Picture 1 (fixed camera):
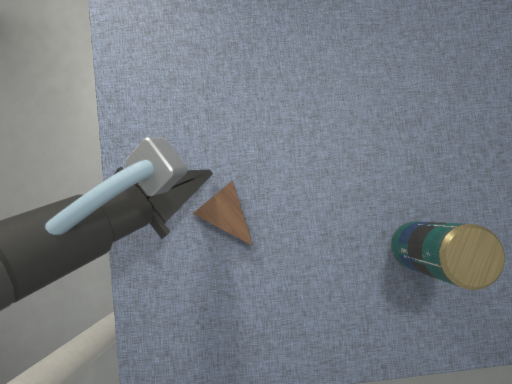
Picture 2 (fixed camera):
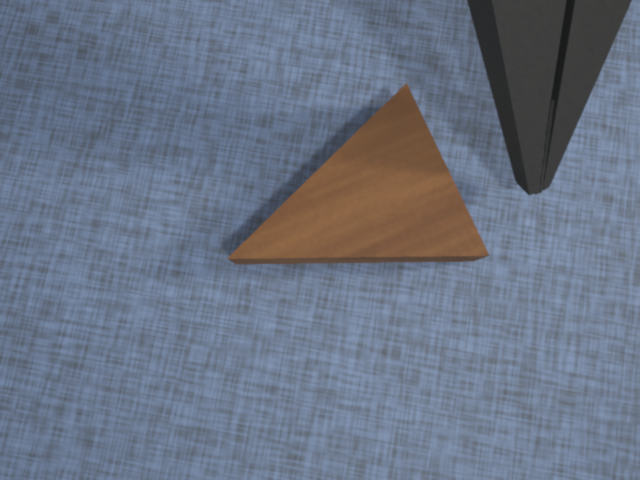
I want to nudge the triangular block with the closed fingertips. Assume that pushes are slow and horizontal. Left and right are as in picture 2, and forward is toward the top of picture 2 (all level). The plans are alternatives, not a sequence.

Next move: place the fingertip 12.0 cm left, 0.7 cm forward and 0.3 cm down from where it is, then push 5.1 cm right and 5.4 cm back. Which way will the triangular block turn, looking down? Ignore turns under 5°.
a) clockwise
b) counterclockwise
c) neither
b

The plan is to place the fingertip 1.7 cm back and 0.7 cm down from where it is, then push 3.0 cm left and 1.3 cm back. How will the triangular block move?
It slides, and turns clockwise by about 15° (seen from above).

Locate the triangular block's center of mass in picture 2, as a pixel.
(372, 203)

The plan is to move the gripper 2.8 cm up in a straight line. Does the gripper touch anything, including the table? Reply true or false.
false

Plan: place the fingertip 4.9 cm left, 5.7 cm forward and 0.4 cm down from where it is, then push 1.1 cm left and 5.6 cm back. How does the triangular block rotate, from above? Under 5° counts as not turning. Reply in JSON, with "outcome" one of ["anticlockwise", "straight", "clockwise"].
{"outcome": "clockwise"}

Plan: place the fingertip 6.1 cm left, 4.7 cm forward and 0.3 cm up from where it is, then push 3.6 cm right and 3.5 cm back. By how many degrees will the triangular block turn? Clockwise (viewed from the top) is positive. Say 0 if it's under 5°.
38

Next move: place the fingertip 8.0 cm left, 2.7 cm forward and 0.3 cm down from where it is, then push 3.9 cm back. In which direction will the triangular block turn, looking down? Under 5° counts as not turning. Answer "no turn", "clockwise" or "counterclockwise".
counterclockwise

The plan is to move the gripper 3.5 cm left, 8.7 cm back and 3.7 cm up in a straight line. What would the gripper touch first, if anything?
Nothing

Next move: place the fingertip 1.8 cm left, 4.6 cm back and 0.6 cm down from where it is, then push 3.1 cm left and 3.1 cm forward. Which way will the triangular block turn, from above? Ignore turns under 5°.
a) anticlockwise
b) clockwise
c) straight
a

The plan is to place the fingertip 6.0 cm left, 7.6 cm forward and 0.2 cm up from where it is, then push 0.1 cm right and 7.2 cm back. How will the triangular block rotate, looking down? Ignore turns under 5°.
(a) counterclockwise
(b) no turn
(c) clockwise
c
